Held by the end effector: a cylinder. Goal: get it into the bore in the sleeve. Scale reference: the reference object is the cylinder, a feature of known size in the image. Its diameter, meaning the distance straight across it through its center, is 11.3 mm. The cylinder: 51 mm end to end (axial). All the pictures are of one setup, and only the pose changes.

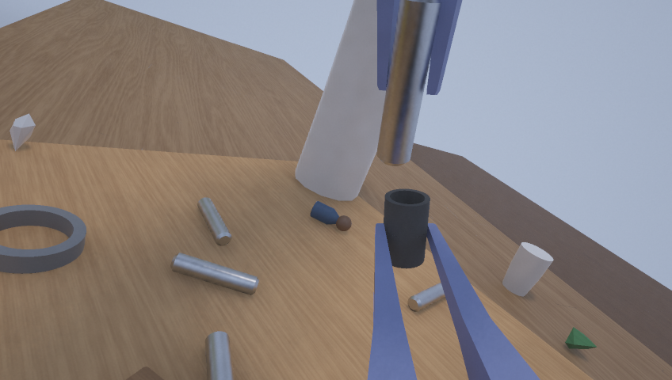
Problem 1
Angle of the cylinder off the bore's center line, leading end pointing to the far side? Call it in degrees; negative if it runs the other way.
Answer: +9

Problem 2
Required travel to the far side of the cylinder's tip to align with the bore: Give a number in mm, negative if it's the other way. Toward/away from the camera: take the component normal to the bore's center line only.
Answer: -1
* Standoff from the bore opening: 13 mm

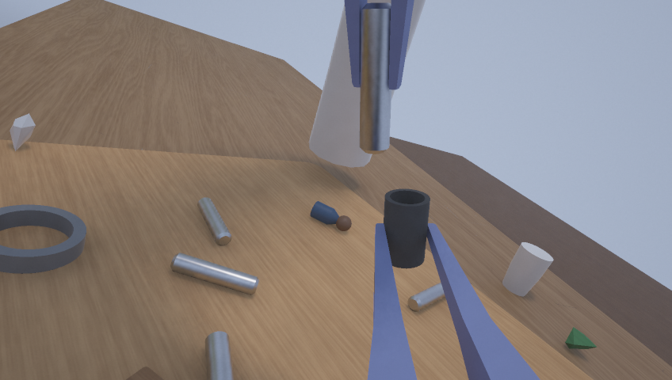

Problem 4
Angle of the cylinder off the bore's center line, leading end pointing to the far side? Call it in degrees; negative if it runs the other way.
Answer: +1

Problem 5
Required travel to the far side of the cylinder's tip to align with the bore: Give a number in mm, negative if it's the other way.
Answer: -18
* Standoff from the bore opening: 11 mm

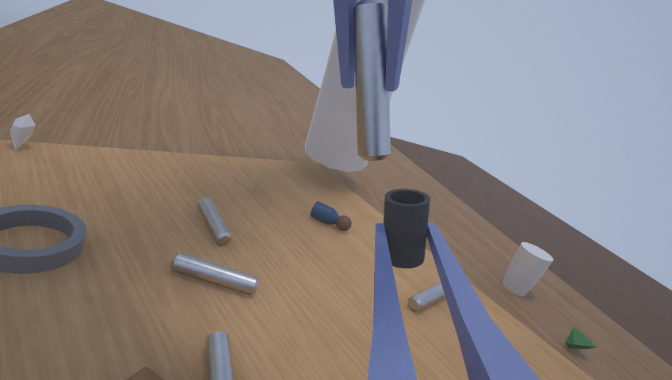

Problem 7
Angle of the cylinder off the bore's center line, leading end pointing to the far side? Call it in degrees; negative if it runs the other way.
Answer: -10

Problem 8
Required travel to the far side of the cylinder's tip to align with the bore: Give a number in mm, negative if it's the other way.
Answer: -4
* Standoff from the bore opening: 12 mm

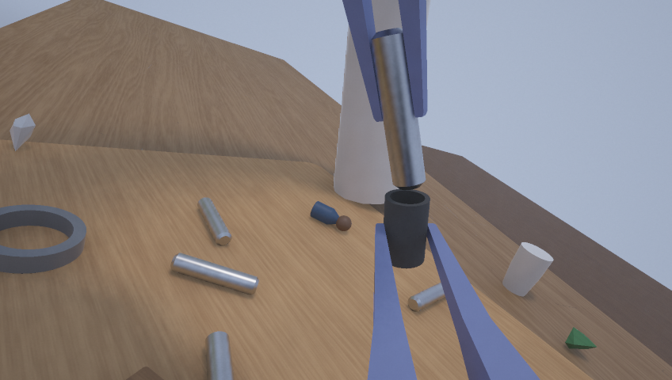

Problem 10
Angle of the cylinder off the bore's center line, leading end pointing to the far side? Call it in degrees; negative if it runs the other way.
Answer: -3

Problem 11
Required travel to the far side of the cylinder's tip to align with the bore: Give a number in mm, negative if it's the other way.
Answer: -2
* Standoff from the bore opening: 3 mm

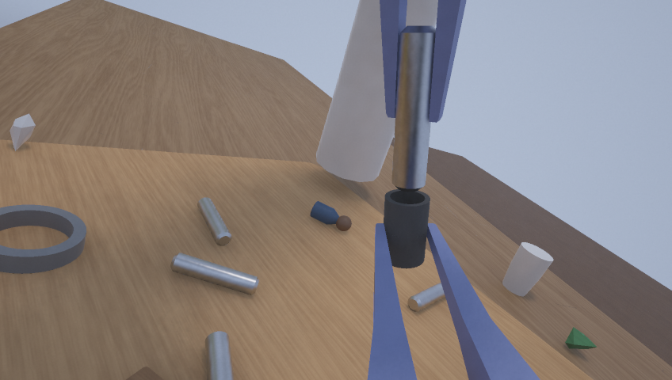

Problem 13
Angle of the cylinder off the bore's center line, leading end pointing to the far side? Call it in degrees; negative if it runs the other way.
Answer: 0

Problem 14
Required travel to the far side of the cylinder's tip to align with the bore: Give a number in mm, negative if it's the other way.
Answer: 0
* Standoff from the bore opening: 3 mm

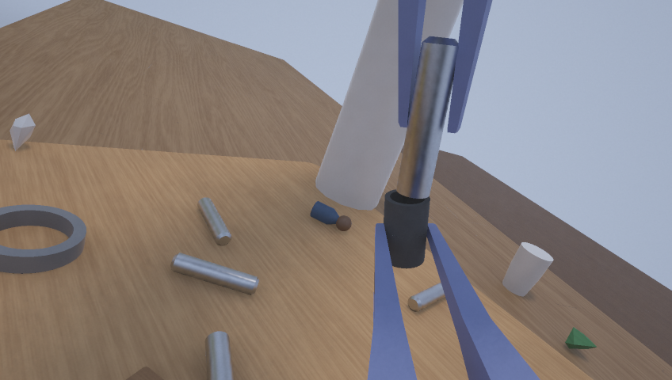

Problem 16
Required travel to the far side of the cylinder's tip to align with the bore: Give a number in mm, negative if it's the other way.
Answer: +1
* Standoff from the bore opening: 1 mm

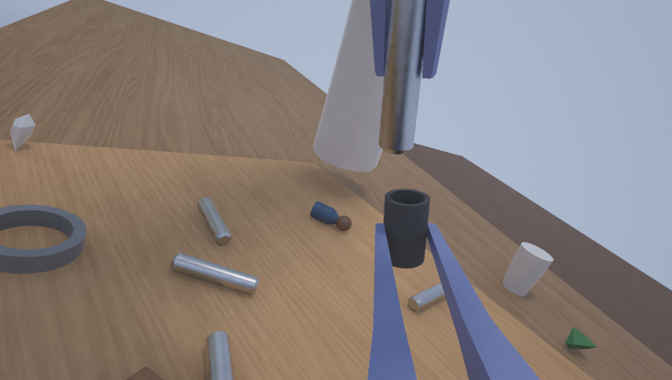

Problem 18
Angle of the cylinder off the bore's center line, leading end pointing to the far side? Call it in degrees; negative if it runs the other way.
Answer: +1
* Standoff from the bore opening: 17 mm

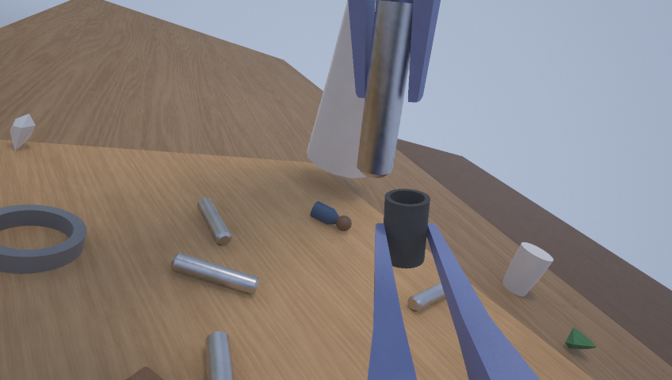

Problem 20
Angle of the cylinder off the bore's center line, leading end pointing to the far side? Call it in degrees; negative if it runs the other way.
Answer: +2

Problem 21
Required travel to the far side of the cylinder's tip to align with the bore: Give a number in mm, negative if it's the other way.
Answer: +9
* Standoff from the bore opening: 11 mm
